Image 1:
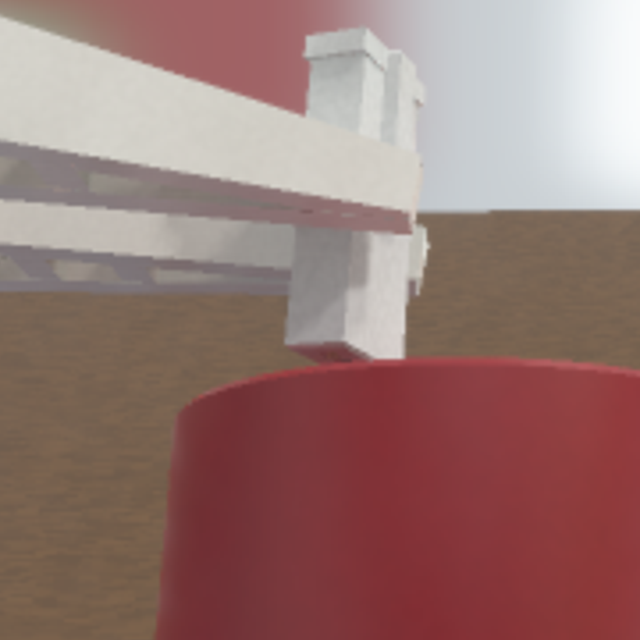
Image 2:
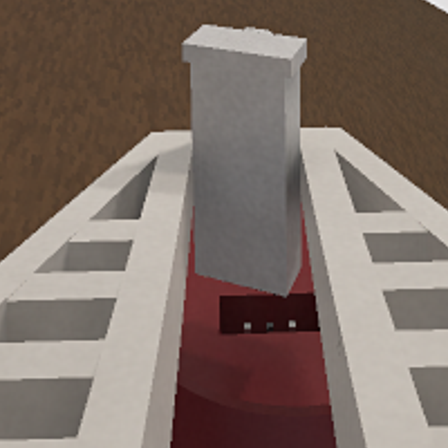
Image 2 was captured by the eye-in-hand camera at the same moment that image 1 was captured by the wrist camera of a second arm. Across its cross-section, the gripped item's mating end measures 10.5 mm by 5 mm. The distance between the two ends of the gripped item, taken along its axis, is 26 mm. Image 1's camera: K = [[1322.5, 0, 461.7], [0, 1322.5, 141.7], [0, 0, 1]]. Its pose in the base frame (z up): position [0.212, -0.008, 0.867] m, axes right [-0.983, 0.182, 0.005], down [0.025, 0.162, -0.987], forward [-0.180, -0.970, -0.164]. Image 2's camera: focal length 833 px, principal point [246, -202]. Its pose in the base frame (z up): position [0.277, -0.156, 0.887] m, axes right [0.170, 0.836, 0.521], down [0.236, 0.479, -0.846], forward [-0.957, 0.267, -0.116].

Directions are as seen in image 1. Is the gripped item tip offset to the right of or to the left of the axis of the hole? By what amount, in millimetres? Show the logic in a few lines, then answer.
Leading end at [345, 362], hole at [356, 434]
Gap along the axis ≈ 6.1 mm
Pushed straight in, it lands at [342, 440]
Its miss has a component of 13.7 px to the left
Scale that way ≈ 13.23 px/mm
Offset = 13.7 / 13.23 = 1.0 mm
Answer: left, 1.0 mm
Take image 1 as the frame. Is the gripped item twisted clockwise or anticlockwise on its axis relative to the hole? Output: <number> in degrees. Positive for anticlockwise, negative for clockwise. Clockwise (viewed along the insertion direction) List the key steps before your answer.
Across its leading end, its midline runs from [316, 364] to [373, 361]
Matched to the hole, that would run from [313, 361] to [376, 364]
So it's rolled about 22° clockwise
Answer: -22
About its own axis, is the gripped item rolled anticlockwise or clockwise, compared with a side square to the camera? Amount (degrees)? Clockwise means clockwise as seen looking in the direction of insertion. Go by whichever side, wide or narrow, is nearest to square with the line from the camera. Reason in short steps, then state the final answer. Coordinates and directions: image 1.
Across its leading end, its midline runs from [316, 364] to [373, 361]
Square to the camera, that would run from [313, 360] to [377, 364]
So it's rolled about 28° clockwise
Answer: clockwise, 28°
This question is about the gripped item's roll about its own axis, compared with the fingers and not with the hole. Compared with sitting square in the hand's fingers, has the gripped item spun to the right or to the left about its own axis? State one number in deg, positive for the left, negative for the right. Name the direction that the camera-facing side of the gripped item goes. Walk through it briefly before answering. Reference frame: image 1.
Across its leading end, its midline runs from [316, 364] to [373, 361]
Square in the fingers, that would run from [313, 361] to [376, 364]
So it's rolled about 22° to the left
Answer: 22
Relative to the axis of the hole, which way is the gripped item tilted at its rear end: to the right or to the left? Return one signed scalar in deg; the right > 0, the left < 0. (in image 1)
2
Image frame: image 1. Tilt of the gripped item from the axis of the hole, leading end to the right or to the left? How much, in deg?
left, 2°
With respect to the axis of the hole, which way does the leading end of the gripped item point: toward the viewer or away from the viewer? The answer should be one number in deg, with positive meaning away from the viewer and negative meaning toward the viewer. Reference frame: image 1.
1
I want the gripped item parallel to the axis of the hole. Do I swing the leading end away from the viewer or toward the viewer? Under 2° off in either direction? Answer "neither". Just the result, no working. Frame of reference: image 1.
neither
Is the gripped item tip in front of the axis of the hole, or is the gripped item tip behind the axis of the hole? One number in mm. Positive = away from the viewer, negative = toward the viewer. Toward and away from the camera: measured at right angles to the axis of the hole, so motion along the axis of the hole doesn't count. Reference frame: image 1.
2.3
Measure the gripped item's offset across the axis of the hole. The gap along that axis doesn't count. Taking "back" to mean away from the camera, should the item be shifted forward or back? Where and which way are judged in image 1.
forward
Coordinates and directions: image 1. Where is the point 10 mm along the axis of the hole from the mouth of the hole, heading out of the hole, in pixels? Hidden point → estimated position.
[360, 306]
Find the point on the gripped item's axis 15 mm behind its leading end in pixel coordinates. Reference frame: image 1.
[358, 184]
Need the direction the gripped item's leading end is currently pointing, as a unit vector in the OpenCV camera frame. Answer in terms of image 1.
[-0.04, 0.92, -0.39]
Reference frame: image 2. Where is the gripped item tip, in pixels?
[248, 272]
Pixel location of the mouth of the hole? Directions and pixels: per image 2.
[269, 313]
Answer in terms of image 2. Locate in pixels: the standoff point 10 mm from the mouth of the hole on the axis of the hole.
[267, 231]
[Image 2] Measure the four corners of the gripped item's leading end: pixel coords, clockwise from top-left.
[213, 247], [301, 269], [286, 299], [195, 275]
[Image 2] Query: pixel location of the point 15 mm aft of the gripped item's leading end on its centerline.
[246, 142]
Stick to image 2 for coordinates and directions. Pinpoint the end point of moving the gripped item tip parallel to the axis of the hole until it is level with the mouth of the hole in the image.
[250, 322]
